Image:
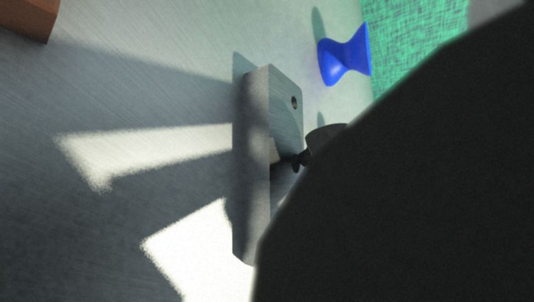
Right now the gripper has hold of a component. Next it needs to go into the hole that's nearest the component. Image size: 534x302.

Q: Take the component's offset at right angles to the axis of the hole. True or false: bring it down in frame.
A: True
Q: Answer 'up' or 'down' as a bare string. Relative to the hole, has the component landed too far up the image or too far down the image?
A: up
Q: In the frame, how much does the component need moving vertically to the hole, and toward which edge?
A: 3.0 mm, toward the bottom edge
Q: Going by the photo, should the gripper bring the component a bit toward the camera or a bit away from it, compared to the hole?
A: A bit toward the camera, 4.6 mm.
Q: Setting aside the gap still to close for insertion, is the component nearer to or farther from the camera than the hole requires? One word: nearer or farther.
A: farther
